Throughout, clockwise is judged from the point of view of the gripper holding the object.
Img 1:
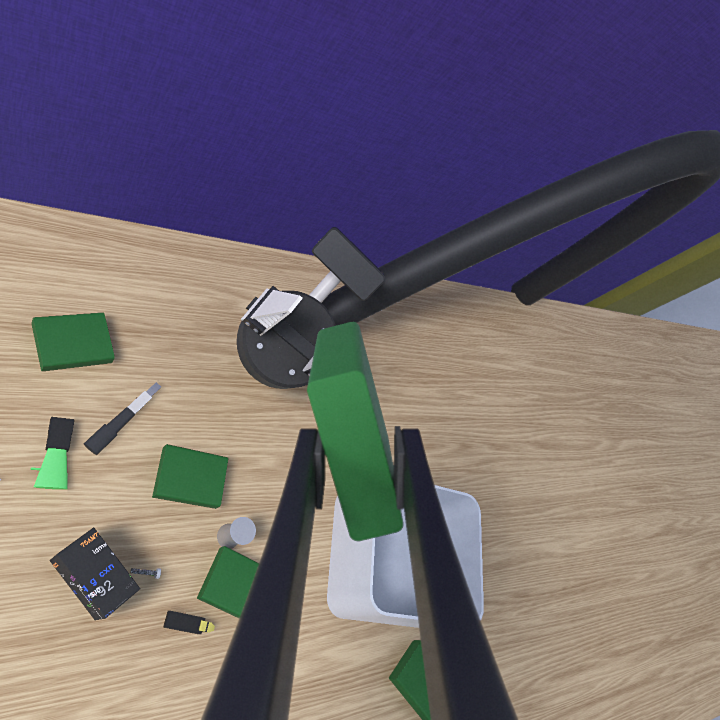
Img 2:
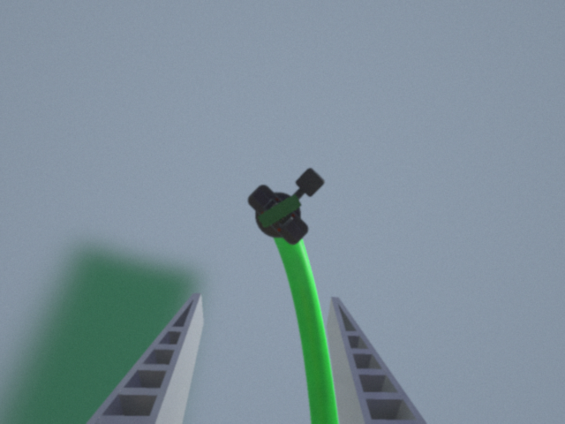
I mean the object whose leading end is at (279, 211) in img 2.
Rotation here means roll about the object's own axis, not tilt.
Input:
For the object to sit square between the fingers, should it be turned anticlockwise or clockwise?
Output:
Clockwise
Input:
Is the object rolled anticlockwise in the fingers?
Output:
Yes
